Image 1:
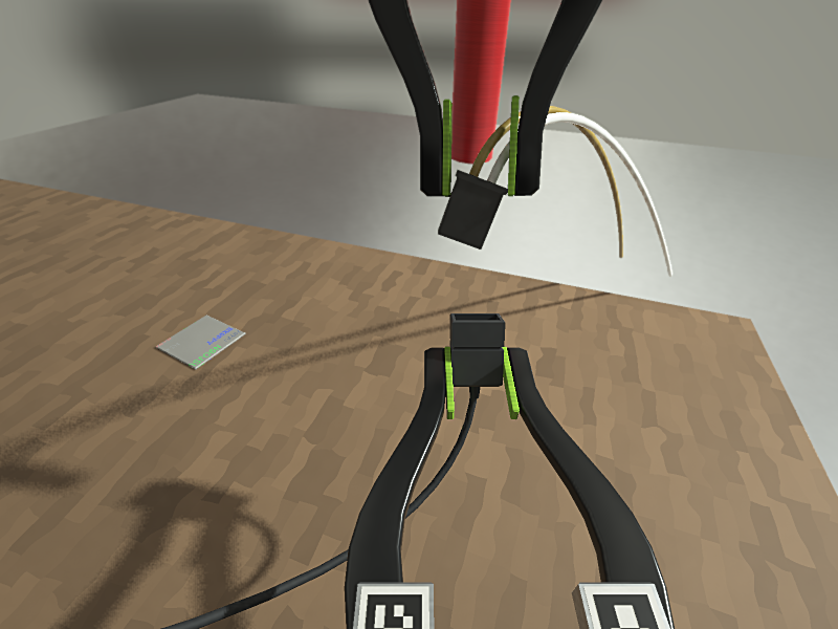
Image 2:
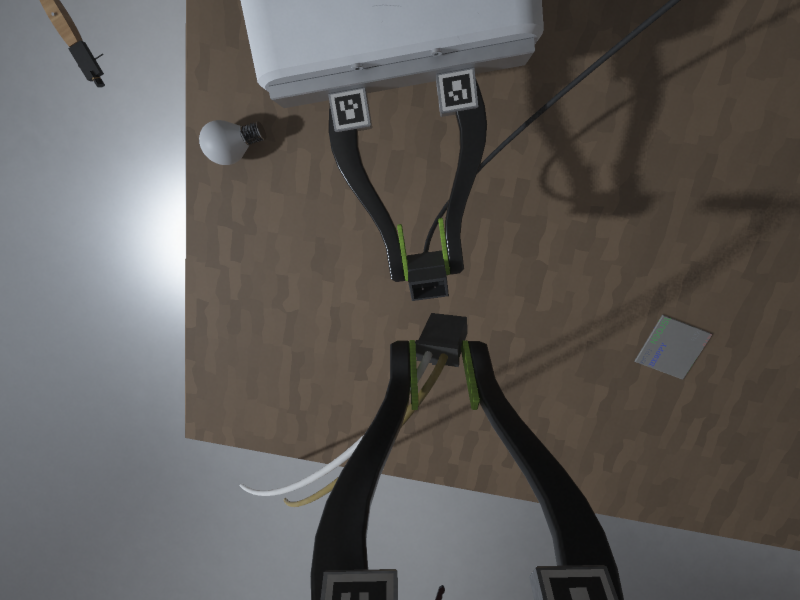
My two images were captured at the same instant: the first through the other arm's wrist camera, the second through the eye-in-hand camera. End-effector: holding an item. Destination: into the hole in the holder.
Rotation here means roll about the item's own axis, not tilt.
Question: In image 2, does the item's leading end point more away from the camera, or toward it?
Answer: Away
